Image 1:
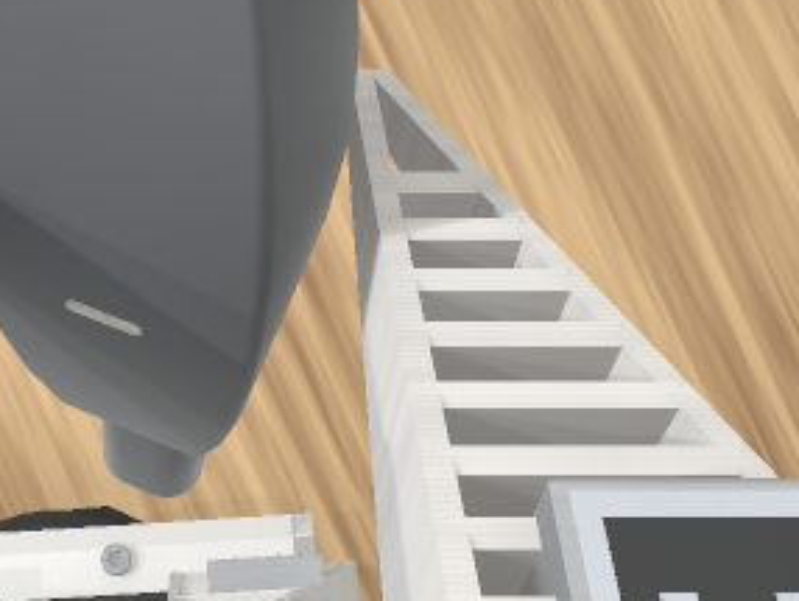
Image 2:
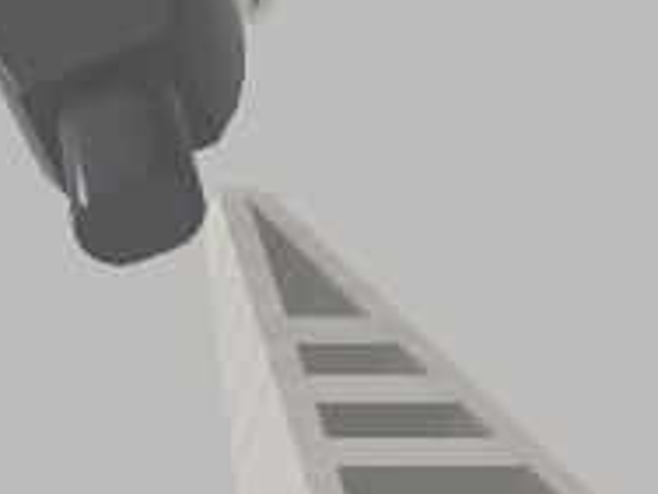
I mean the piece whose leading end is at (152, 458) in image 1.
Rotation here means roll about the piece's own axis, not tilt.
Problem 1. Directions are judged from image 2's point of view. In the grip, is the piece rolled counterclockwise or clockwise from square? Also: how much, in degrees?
24° counterclockwise
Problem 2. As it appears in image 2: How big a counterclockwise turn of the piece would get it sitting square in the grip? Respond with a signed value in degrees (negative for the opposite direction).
-24
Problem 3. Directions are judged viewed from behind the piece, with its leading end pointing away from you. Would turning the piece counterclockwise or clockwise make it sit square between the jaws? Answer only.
Counterclockwise
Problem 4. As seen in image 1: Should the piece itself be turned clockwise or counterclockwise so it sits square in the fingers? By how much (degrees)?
24° counterclockwise
